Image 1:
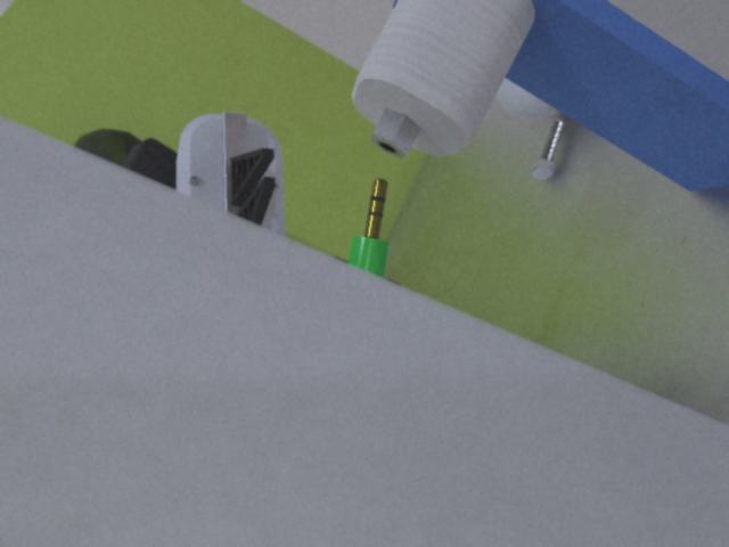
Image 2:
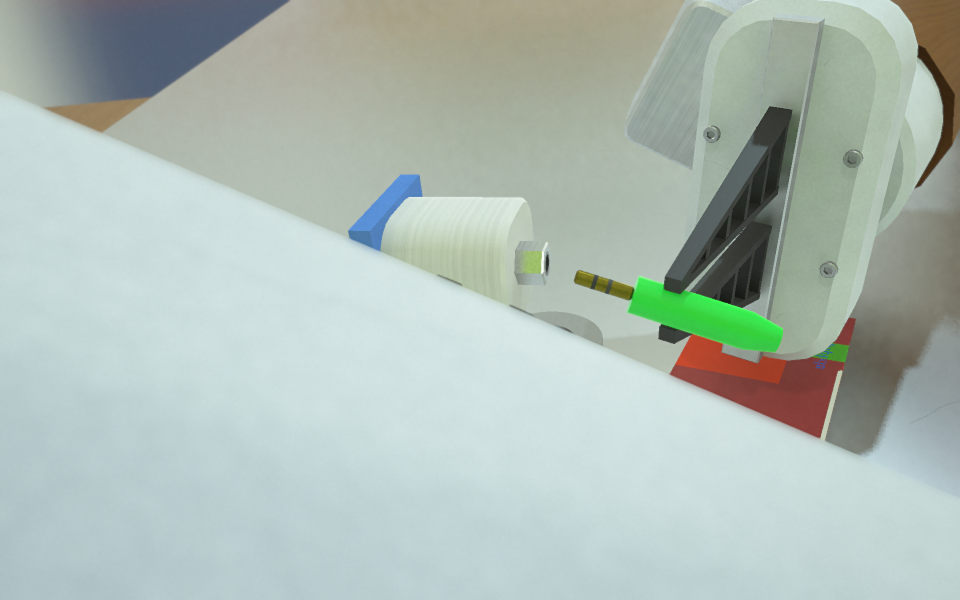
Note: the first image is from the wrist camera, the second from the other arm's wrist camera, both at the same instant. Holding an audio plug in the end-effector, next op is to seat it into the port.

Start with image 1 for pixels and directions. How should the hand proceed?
Swing the audio plug's back end 18° left, pivoting on its tip. Move the audio plug 2.1 mm left and 1.8 mm towards the camera. Then slide it straight in.
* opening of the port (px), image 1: (387, 147)
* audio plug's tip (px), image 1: (381, 179)
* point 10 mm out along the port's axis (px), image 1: (367, 186)
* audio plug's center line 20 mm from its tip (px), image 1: (367, 265)
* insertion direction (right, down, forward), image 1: [0.46, -0.88, 0.04]
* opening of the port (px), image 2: (547, 263)
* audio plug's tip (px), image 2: (575, 276)
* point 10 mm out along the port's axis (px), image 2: (589, 264)
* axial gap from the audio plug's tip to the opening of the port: 6.8 mm
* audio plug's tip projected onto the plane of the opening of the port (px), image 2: (546, 275)
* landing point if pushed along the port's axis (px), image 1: (394, 153)
